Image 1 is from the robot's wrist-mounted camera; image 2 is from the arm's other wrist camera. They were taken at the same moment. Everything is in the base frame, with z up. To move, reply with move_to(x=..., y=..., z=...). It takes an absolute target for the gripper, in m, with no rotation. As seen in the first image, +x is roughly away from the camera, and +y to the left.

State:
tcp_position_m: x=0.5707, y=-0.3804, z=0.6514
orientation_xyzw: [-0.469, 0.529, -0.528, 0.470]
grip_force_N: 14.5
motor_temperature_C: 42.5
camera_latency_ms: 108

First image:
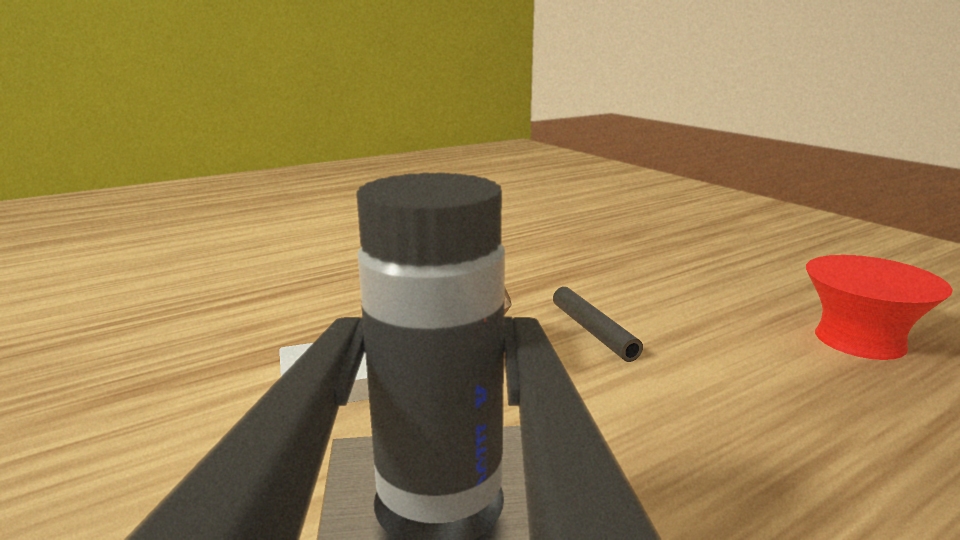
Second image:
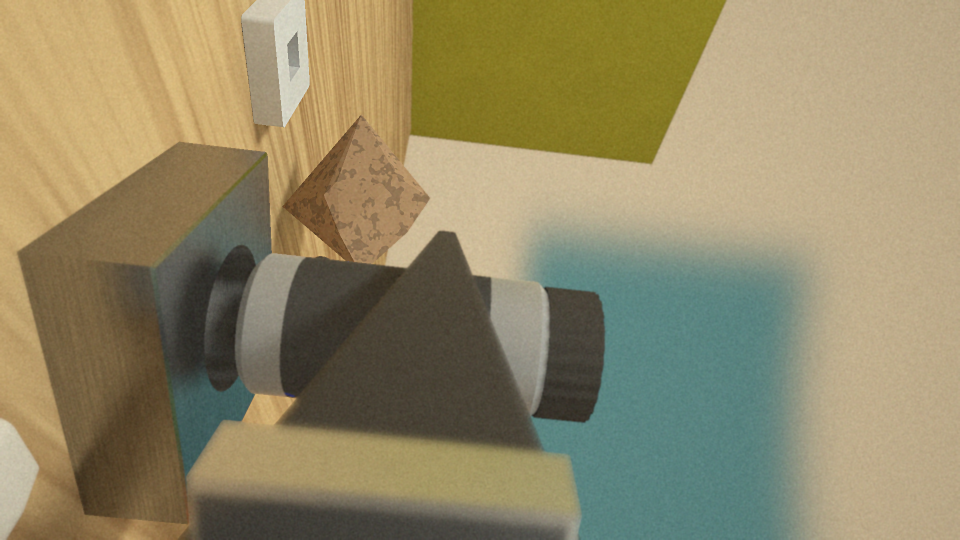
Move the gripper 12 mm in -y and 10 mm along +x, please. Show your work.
Now at x=0.5707, y=-0.3804, z=0.6514
Move by x=0.0100, y=-0.0120, z=0.0000
x: 0.5707 + 0.0100 = 0.5807
y: -0.3804 - 0.0120 = -0.3924
z: 0.6514 + 0.0000 = 0.6514
So: move_to(x=0.5807, y=-0.3924, z=0.6514)
